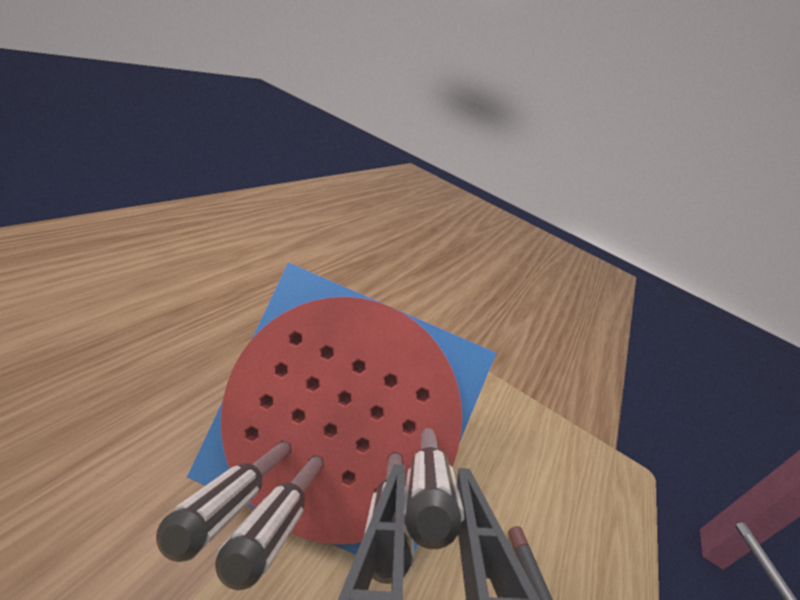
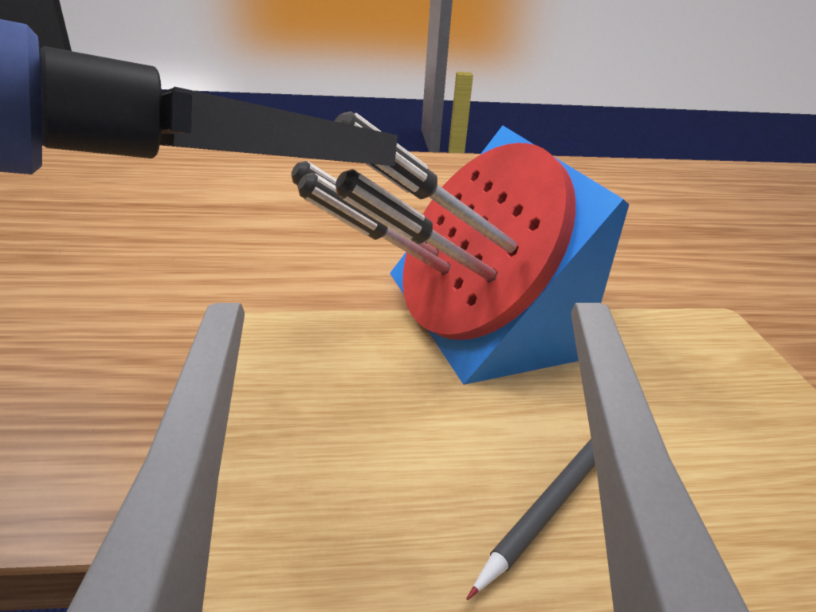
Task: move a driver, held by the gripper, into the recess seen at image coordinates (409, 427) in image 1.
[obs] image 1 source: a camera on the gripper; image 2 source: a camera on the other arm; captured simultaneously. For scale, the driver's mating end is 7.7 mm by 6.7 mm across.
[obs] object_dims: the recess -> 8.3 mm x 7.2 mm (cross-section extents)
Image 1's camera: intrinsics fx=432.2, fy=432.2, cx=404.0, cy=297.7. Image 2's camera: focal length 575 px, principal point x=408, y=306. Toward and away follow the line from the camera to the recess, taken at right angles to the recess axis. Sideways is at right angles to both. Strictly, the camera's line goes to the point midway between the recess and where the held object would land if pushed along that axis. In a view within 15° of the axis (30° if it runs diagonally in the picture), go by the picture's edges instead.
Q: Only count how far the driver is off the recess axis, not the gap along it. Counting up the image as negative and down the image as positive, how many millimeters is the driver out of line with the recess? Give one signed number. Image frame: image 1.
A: +2.0 mm
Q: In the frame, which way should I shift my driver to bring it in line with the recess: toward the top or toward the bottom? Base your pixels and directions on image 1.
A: top
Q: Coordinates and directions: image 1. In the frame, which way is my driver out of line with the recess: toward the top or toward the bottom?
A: bottom
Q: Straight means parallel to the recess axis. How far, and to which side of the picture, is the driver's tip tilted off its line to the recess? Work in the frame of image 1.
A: 2° to the right
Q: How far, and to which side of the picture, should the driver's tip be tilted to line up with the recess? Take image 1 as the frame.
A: 2° to the left
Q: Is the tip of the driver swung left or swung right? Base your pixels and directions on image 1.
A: It's swung right.
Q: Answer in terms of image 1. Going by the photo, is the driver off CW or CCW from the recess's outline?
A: It's off 20° CCW.
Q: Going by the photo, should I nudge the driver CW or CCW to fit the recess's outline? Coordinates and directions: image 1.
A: Nudge it 20° CW.
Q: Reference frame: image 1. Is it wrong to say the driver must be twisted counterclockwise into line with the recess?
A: Yes
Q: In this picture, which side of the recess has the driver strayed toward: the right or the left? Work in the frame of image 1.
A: It has strayed toward the right.
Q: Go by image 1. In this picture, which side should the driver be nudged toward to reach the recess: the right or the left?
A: It should be nudged toward the left.
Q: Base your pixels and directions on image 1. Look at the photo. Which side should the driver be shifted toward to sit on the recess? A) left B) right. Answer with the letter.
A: A
